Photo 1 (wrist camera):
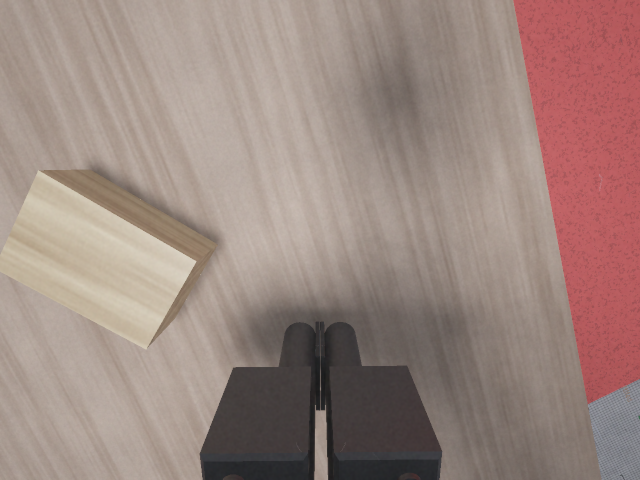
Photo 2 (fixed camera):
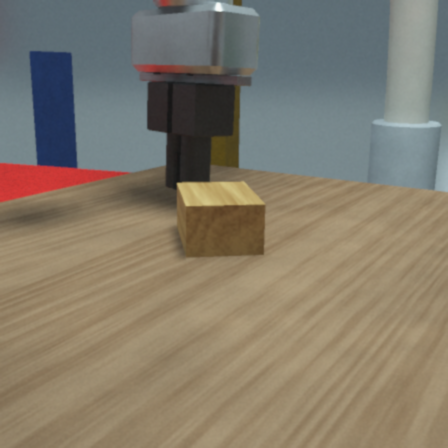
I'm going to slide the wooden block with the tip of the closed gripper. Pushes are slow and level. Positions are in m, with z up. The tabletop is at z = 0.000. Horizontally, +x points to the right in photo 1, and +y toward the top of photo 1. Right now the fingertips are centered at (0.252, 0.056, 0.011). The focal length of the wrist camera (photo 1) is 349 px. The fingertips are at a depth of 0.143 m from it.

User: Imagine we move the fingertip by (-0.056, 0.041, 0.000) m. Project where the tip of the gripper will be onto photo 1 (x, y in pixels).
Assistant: (174, 247)

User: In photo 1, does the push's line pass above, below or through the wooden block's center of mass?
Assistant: Above it

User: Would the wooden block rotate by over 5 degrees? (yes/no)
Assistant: yes
